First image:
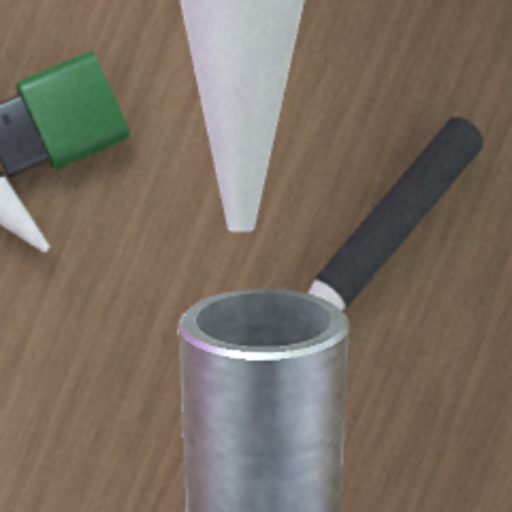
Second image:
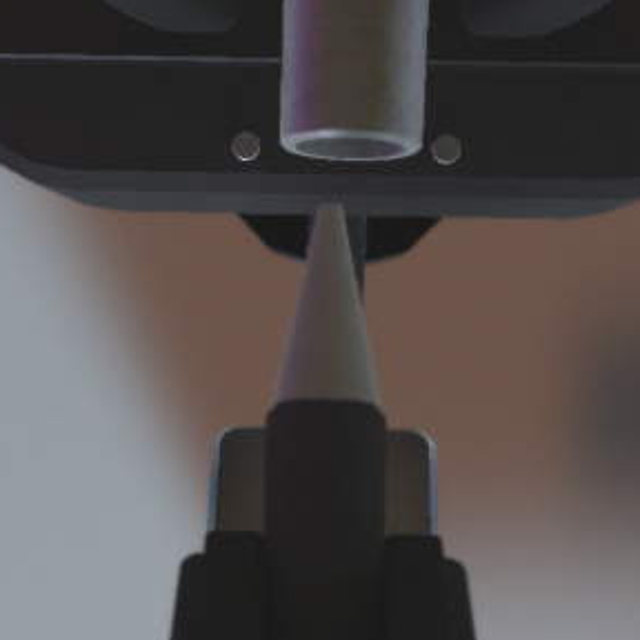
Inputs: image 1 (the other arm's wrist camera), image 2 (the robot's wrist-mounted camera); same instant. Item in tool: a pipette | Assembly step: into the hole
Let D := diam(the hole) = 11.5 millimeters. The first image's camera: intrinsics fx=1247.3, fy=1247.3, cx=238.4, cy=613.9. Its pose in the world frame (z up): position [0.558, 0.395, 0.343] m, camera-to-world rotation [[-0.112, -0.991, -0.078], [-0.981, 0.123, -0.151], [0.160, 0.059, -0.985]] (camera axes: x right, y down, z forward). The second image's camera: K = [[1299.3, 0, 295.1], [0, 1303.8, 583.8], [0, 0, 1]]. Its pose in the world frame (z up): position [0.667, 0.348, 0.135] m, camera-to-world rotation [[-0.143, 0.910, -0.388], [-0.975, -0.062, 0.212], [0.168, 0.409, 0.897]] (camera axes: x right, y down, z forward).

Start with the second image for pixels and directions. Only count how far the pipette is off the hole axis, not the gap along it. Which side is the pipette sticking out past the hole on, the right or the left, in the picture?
left
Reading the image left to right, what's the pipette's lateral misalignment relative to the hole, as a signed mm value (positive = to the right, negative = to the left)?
-1.8 mm
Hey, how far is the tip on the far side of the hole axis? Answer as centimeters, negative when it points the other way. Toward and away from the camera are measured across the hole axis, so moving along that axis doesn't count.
-0.40
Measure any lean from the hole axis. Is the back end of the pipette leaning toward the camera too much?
Yes
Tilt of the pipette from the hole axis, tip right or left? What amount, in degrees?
left, 0.9 degrees
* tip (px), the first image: x=241, y=229
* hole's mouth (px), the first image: x=263, y=318
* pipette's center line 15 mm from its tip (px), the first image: x=241, y=34
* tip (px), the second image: x=330, y=206
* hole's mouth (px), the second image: x=350, y=148
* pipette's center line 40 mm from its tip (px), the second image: x=322, y=607
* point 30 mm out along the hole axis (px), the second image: x=340, y=443
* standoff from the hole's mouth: 0.63 cm
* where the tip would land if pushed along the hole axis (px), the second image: x=332, y=140
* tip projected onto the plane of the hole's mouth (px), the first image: x=241, y=300
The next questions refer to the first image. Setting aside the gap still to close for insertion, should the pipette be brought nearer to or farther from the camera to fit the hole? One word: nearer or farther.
nearer
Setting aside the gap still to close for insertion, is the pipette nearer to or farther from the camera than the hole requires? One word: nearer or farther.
farther
